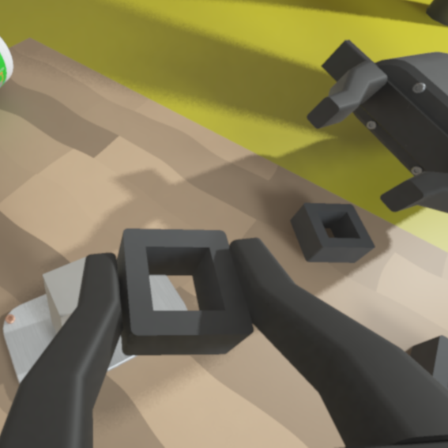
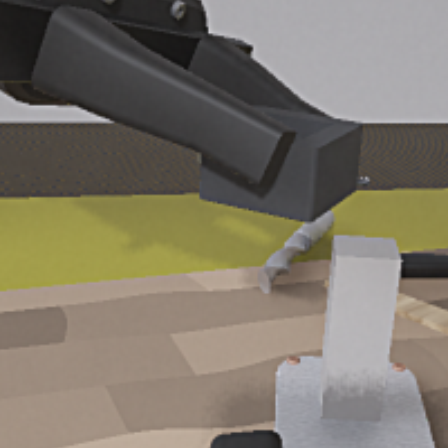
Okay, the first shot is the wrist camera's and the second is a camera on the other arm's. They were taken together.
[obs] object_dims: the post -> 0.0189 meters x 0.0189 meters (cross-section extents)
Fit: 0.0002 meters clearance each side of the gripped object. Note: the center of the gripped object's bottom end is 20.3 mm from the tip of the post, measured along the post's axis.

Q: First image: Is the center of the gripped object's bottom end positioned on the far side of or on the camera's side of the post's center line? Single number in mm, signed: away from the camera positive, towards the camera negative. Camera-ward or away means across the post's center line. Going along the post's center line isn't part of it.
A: -8
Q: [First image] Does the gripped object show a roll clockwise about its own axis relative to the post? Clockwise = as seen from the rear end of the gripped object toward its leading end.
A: yes
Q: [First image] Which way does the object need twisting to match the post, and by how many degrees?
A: Counterclockwise, 24°
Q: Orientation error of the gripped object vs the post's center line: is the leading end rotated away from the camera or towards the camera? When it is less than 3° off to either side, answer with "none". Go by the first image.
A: none
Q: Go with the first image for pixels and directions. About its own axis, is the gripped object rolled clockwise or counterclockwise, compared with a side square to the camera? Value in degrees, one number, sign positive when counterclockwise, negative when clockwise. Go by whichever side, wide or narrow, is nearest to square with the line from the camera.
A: 36
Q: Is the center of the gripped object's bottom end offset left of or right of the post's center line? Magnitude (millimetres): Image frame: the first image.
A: 33 mm right
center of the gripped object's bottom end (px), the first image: [168, 303]
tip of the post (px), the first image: [74, 285]
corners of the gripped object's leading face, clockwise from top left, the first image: [115, 258], [206, 259], [229, 354], [122, 356]
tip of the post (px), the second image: [366, 247]
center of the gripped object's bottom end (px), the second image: [280, 194]
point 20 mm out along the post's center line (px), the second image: [373, 181]
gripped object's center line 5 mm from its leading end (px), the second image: [281, 176]
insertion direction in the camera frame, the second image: [-0.06, 0.91, 0.42]
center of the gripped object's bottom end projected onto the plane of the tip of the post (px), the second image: [275, 266]
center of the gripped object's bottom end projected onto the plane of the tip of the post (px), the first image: [157, 324]
